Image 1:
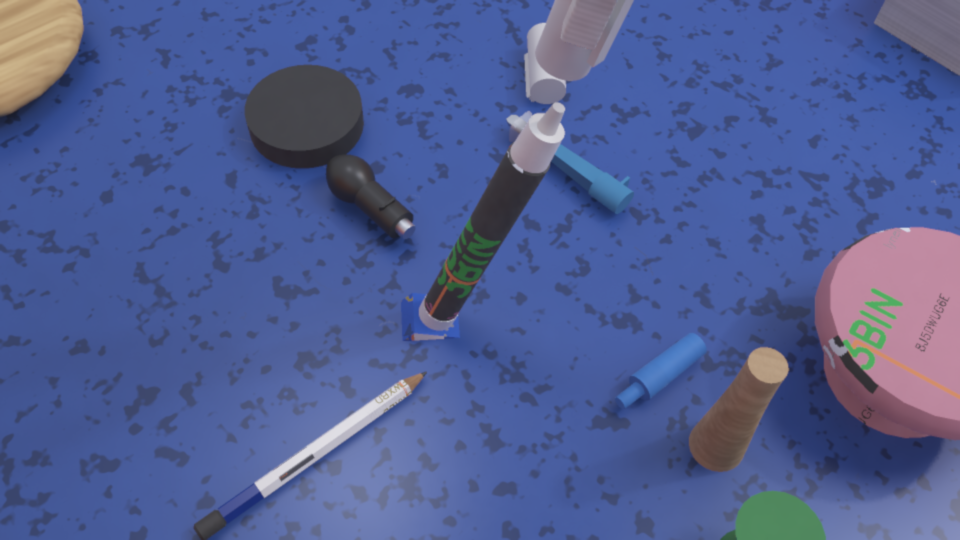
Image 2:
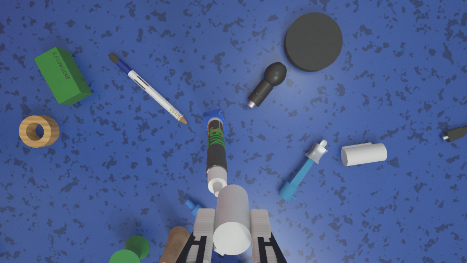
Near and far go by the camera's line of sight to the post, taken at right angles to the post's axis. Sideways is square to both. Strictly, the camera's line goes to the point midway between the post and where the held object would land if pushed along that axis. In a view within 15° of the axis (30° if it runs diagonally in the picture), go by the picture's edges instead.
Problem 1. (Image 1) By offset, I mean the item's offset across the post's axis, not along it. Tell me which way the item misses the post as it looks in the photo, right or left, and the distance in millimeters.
Left, 6.2 millimeters
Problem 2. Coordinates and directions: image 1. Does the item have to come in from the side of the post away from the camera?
Yes
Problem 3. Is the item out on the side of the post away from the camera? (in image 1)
Yes
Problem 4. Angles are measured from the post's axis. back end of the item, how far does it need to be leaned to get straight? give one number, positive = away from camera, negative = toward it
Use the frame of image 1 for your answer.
+6°
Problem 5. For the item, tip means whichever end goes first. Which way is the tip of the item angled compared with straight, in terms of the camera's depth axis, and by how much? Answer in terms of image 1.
Away from the camera, 6°
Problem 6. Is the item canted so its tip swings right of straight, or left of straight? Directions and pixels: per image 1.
Right
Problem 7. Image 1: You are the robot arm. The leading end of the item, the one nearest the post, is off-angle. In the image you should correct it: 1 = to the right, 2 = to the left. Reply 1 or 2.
2
